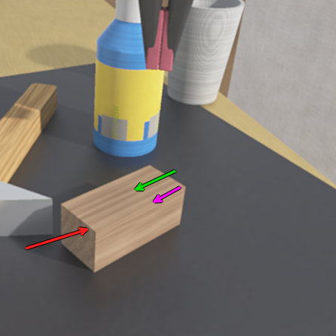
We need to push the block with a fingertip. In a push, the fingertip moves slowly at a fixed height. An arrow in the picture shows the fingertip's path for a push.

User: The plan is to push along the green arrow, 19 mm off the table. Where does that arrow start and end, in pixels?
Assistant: From (174, 171) to (136, 189)

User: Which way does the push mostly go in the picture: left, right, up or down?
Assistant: left

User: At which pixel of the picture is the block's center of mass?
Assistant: (124, 214)

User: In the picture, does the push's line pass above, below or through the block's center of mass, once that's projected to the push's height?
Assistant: Above it

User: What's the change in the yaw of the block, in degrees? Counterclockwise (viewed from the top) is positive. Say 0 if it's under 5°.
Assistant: 15
